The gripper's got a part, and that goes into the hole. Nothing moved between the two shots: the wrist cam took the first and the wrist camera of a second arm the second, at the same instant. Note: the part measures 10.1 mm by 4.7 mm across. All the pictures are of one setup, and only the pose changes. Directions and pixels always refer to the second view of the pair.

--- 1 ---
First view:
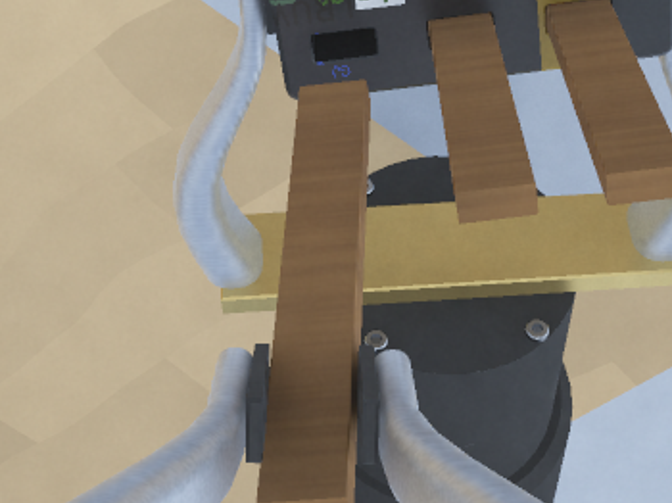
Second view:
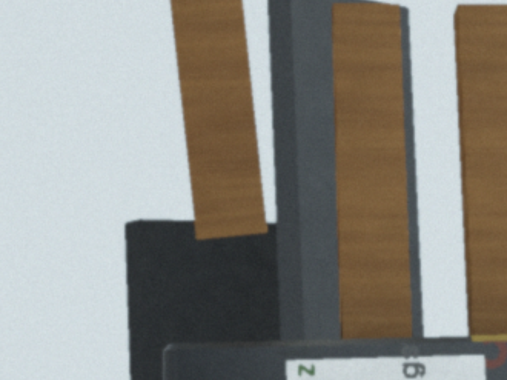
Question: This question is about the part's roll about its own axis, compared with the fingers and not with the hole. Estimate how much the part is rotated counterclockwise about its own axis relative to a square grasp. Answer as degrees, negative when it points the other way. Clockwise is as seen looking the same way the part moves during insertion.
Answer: 12.1
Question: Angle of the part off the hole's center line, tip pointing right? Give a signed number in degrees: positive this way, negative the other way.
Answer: 5.5
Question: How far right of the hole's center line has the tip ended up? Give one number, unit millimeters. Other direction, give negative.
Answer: -1.6
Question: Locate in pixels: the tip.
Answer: (232, 235)
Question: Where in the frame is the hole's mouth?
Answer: (244, 347)
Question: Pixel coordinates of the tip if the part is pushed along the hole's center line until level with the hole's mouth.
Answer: (233, 347)

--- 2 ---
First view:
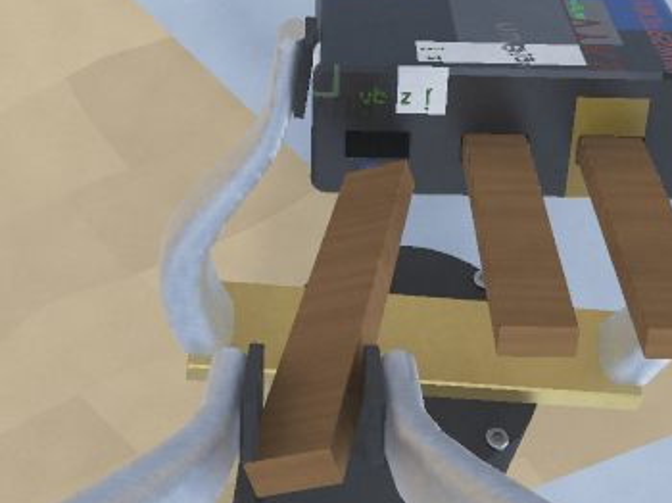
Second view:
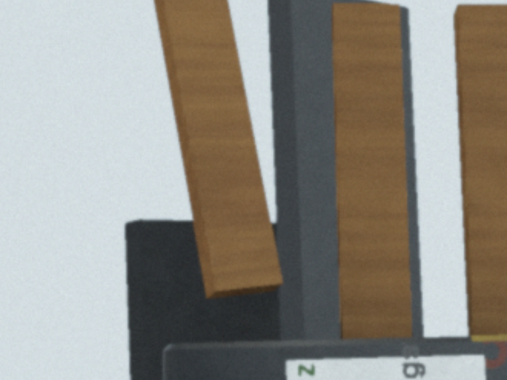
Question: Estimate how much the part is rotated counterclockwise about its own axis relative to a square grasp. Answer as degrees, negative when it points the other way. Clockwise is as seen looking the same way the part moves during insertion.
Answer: 20.5
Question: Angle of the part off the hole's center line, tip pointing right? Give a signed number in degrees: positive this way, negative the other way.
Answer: 9.5
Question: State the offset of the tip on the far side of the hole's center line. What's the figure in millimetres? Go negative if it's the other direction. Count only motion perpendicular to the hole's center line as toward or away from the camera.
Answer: -1.7
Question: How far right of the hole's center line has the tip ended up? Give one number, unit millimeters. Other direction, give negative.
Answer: 0.2
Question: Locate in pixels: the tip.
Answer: (245, 291)
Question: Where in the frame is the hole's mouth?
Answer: (244, 347)
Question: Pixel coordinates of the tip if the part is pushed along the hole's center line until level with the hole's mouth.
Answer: (245, 346)

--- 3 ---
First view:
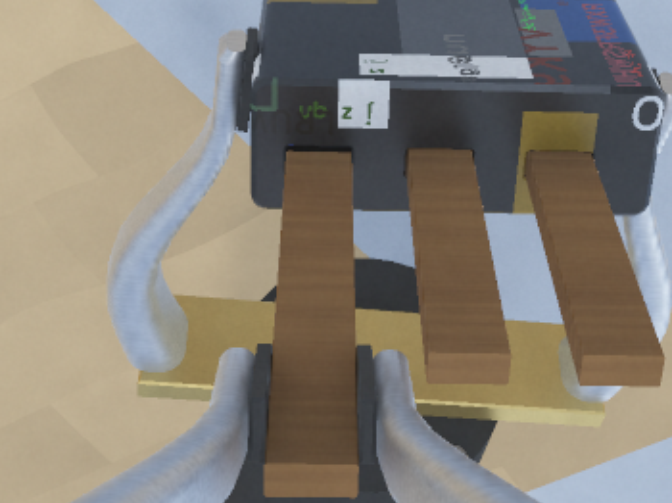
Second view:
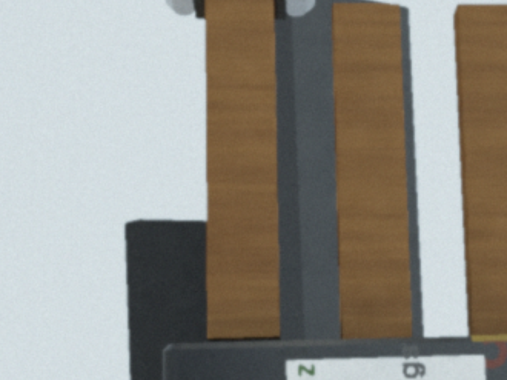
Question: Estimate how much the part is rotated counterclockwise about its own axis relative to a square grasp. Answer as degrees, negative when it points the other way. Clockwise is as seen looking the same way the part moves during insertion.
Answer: 0.0
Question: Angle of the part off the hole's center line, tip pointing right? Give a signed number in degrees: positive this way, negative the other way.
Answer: 0.0
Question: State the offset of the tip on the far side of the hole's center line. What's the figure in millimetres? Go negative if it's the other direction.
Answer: 0.0
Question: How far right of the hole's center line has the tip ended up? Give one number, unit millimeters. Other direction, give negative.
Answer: 0.0
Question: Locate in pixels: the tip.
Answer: (244, 338)
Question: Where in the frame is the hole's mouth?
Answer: (244, 347)
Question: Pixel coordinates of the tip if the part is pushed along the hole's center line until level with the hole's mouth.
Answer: (244, 347)

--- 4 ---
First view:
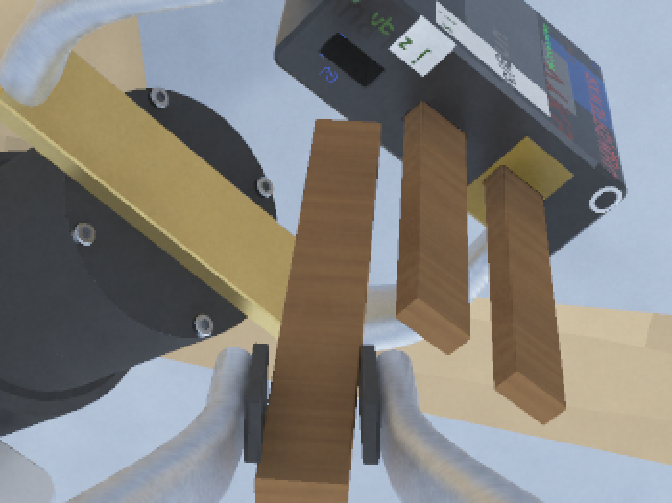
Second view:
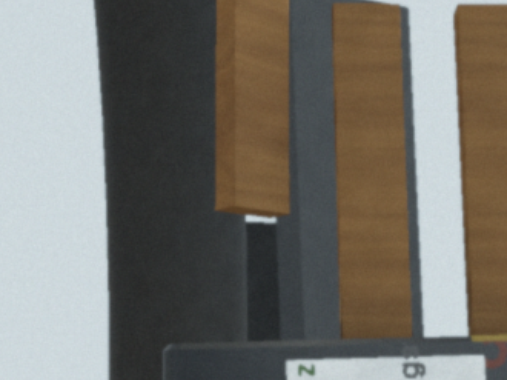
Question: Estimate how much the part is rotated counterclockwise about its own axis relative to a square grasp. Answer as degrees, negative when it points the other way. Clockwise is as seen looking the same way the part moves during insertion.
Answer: 0.3
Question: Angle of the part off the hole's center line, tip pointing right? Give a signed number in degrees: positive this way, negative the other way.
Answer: -0.8
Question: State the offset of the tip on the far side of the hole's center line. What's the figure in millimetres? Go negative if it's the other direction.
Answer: -0.8
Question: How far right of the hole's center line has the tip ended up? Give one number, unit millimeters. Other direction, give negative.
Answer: 1.5
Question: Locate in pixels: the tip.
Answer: (252, 212)
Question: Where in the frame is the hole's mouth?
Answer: (244, 347)
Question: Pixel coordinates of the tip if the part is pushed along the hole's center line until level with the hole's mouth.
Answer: (254, 346)
